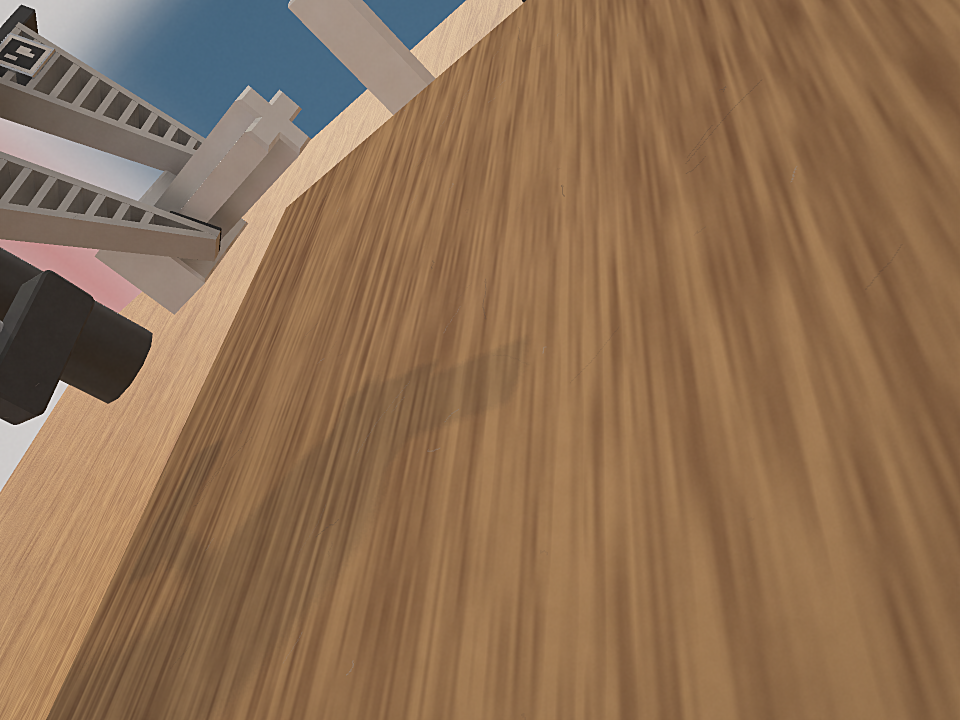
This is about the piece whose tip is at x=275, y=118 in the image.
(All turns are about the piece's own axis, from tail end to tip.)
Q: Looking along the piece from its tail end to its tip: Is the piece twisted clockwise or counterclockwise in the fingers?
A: counterclockwise
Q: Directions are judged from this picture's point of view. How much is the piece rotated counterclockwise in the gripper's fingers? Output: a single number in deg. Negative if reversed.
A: -7.0
